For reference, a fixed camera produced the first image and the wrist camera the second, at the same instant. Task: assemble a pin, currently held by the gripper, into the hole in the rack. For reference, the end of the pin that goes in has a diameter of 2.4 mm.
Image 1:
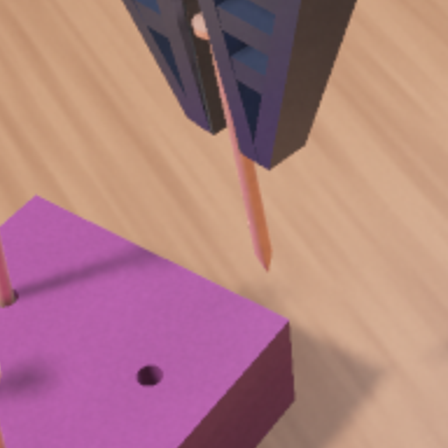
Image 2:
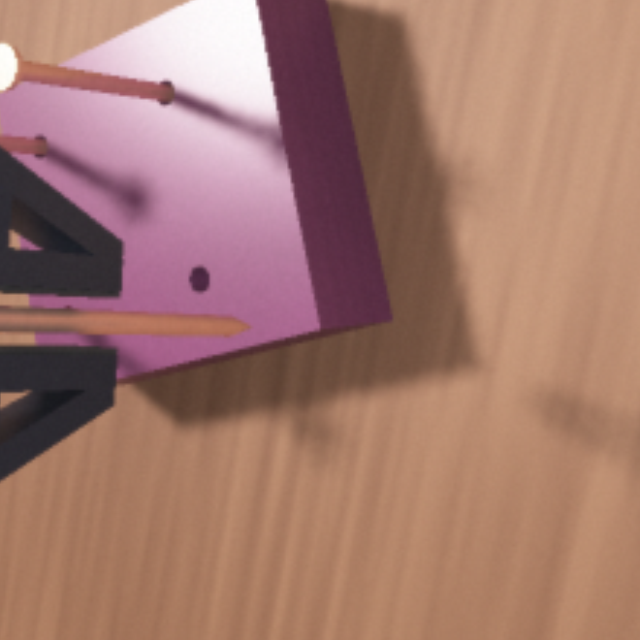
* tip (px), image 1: [267, 271]
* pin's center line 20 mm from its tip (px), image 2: [119, 322]
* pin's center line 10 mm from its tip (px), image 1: [256, 215]
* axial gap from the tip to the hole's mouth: 10.7 mm
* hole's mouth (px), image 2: [199, 279]
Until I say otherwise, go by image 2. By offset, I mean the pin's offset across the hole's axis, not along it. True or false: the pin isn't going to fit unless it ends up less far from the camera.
False
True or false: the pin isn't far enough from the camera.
True
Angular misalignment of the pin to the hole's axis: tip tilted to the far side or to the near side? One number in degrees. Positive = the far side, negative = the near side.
-2
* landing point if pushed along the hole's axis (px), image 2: [304, 321]
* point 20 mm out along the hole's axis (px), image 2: [86, 284]
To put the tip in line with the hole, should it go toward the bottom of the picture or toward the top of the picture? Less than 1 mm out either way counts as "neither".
up
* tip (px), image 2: [250, 326]
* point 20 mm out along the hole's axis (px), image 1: [133, 270]
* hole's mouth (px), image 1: [149, 375]
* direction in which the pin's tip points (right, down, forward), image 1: [0.12, 0.81, 0.57]
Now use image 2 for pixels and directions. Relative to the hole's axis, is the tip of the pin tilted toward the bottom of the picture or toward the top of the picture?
down
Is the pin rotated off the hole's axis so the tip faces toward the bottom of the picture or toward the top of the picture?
down
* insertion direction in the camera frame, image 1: [0.02, 0.80, 0.60]
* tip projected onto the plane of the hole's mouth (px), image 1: [272, 325]
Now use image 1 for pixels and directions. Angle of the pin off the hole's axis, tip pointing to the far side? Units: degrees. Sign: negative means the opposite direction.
-2
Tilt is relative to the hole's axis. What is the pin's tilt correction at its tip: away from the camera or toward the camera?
The tip needs 2° away from the camera.
